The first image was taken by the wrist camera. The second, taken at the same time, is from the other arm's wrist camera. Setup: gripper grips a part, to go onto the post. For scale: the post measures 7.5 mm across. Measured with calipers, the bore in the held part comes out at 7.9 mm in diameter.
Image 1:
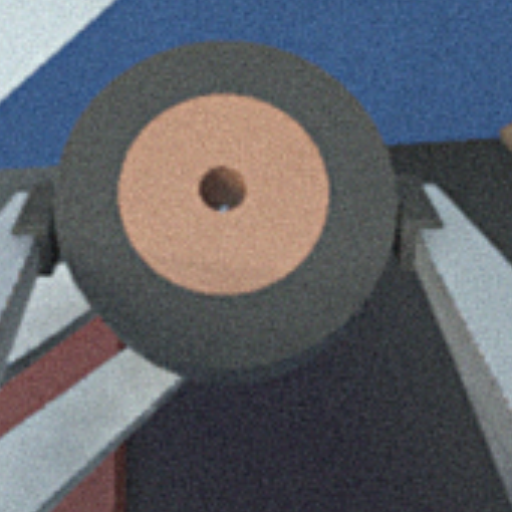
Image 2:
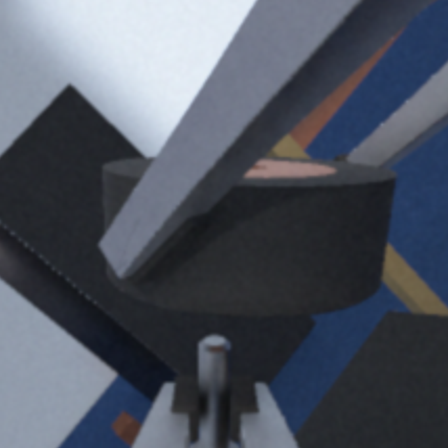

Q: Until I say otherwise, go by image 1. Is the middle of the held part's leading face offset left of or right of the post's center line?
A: left

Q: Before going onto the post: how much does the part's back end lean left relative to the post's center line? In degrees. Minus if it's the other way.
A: -2.7

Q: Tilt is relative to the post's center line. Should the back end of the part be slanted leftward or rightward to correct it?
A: It should be slanted leftward.

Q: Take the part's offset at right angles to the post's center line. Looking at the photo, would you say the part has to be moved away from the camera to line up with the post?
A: Yes

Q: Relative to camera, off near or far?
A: Near
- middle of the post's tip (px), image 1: [235, 215]
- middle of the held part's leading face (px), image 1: [224, 226]
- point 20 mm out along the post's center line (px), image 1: [230, 183]
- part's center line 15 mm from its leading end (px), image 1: [223, 200]
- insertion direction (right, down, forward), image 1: [0.12, 0.45, 0.89]
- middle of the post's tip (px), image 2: [214, 340]
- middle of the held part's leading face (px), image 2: [241, 272]
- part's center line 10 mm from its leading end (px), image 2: [243, 224]
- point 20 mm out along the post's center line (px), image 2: [214, 257]
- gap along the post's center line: 18.5 mm
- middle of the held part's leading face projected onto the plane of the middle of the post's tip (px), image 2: [240, 351]
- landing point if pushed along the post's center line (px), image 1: [230, 252]
